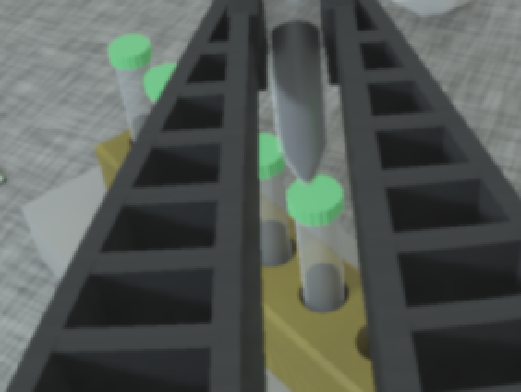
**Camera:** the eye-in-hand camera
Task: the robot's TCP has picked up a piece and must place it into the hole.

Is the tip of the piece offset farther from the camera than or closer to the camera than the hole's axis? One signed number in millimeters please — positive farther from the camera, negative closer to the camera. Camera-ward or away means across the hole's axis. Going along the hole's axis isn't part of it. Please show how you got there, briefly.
Tip at (307, 181), hole at (381, 341)
Gap along the axis ≈ 64.8 mm
Pushed straight in, it lands at (323, 340)
Its miss has a component of 3.8 px farther from the camera
Scale that way ≈ 2.67 px/mm
Offset = 3.8 / 2.67 = 1.4 mm
Answer: 1.4
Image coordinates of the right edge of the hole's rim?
(408, 339)
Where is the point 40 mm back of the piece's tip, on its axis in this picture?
(295, 45)
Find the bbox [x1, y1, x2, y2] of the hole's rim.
[354, 320, 408, 362]
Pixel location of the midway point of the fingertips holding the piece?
(292, 3)
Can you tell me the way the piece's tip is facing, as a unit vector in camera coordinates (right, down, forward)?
[0.01, 0.83, 0.56]
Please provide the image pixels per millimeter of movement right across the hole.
3.4
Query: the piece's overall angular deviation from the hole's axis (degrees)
0 deg
